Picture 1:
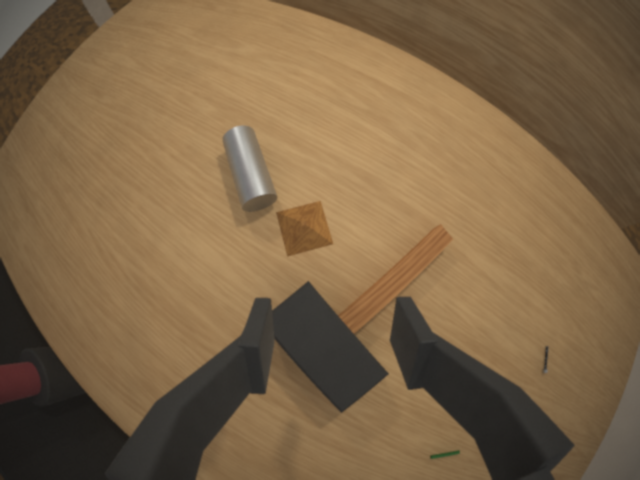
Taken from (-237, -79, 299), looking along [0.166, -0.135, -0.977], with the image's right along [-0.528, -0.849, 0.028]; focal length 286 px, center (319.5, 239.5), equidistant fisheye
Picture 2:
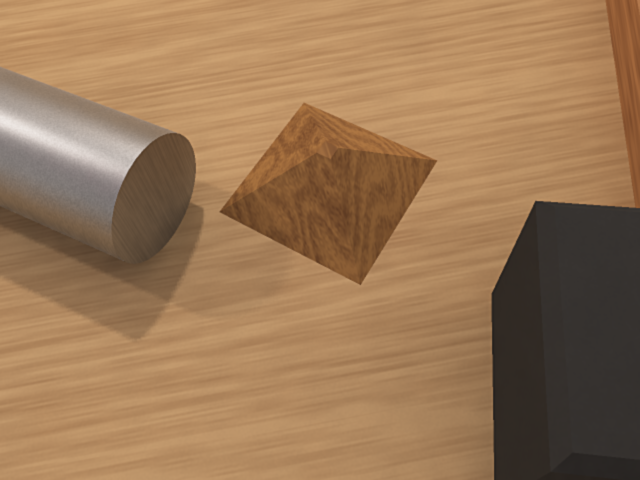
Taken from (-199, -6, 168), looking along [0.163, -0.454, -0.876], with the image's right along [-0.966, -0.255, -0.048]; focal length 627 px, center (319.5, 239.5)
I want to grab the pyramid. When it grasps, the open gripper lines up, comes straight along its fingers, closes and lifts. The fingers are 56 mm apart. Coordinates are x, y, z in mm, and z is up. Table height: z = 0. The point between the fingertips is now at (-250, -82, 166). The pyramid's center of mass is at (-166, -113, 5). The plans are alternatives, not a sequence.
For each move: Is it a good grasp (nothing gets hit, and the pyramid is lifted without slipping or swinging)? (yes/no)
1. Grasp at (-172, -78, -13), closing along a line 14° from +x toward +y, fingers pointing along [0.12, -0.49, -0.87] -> no
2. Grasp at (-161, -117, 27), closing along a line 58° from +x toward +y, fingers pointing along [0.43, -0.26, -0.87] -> no
